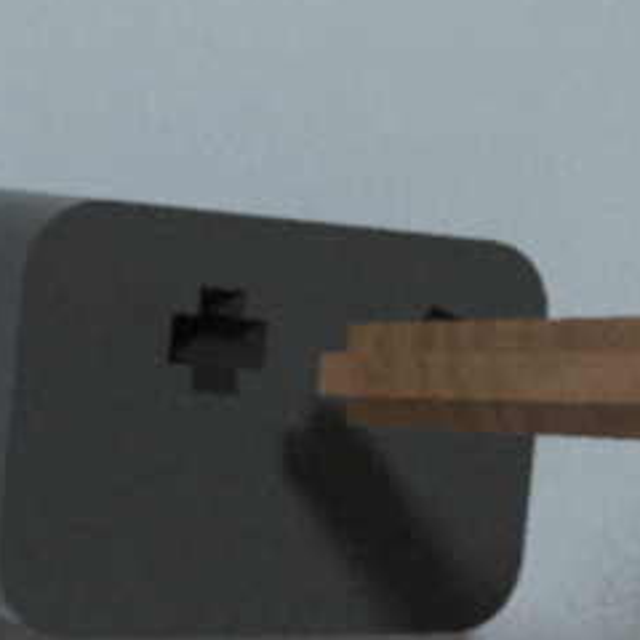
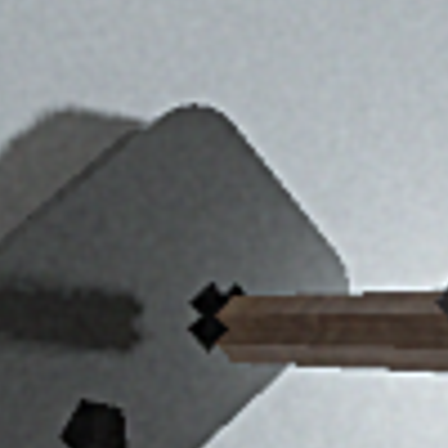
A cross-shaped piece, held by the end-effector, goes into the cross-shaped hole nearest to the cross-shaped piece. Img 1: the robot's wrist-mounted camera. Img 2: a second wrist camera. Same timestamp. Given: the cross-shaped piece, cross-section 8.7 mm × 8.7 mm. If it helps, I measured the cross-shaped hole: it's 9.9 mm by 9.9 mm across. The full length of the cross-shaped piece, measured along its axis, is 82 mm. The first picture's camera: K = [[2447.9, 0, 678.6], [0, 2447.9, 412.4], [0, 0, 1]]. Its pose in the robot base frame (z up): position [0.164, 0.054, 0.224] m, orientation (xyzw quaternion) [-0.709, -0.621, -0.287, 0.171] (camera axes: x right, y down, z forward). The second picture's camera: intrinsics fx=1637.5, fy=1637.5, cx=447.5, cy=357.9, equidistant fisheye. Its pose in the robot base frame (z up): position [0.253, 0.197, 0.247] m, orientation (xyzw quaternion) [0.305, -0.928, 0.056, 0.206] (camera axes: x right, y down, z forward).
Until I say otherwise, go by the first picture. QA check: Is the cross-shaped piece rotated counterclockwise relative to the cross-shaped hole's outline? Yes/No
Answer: Yes

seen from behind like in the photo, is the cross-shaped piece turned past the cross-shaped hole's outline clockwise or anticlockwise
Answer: anticlockwise
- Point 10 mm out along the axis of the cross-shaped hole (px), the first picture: (272, 352)
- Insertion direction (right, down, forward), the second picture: [-0.42, -0.02, 0.91]
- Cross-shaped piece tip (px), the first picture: (365, 374)

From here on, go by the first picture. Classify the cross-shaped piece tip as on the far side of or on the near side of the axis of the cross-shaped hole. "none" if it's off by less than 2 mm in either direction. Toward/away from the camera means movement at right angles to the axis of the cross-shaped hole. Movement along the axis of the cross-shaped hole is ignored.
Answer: Far side
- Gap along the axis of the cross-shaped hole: 21 mm
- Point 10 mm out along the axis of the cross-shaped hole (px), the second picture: (243, 317)
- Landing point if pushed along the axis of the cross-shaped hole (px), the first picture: (249, 352)
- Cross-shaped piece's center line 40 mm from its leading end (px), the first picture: (604, 377)
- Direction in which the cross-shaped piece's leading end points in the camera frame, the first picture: [-0.54, -0.02, 0.84]
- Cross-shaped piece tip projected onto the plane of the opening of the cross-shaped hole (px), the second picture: (202, 329)

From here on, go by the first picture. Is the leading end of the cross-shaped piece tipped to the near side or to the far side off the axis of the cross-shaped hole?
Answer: Far side

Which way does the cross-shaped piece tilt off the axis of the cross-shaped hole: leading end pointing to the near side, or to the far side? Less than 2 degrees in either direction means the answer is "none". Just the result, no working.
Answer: Far side

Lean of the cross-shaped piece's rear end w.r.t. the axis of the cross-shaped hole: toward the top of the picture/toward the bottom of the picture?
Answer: Up

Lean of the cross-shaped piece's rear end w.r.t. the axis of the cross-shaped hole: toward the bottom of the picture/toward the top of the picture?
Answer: Up
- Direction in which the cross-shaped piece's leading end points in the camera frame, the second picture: [-0.54, -0.02, 0.84]
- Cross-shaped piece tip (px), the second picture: (246, 330)
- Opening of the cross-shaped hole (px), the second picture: (222, 318)
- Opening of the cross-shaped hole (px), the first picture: (218, 342)

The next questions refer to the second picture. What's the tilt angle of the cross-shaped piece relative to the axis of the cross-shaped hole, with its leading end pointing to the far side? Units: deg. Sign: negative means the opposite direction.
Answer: -8

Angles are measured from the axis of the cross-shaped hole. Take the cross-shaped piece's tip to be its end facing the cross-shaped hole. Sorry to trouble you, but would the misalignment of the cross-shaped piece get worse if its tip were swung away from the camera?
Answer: No
